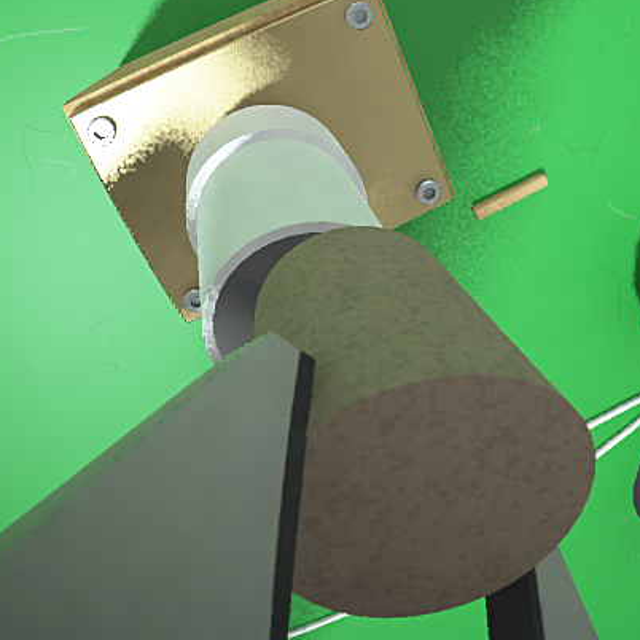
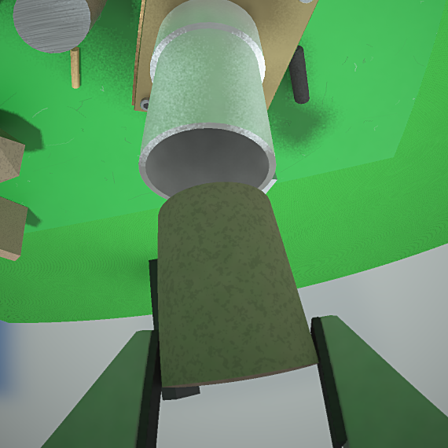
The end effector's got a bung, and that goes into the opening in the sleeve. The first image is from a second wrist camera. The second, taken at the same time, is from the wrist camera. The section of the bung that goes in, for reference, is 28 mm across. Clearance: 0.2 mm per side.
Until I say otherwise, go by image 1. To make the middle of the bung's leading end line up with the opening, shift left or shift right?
Left
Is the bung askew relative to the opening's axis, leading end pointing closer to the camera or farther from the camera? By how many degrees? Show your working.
Leading end at (356, 318)
30 mm back along its center line: (414, 467)
If it were straight, that would be at (433, 478)
The difference has a component of 16.6 px closer to the camera
At about 6.75 px/mm, that's 16.6 / 6.75 = 2.5 mm
Its tail end leans asin(2.5 / 30) = 5° that way, so its leading end points farther from the camera
Answer: Farther, 5°
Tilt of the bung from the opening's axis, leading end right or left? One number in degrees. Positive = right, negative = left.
2
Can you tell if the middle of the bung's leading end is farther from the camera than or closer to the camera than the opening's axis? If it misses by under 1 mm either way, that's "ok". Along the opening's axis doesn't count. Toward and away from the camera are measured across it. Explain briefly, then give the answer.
Image 1: leading end at (356, 318), opening at (313, 321)
Image 2: leading end at (215, 215), opening at (207, 171)
Let g be the gap along the axis, d the offset away from image 1's camera, and s the offset to the right in image 1
s ≈ 5.5 mm
In image 1 it looks 1.4 mm out along the axis: 0.56 g + 0.83 d - 0.04 s = 1.4
In image 2 it looks 10.1 mm out along the axis: 0.8 g - 0.18 d + 0.58 s = 10.1
Solving: g = 7.9 mm, d = -3.4 mm
Answer: Closer
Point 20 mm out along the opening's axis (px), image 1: (345, 409)
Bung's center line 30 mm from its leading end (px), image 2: (235, 346)
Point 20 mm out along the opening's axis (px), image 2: (209, 253)
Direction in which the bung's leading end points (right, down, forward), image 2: [-0.17, -0.78, 0.60]
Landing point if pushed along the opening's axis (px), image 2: (214, 187)
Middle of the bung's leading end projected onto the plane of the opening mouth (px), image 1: (342, 289)
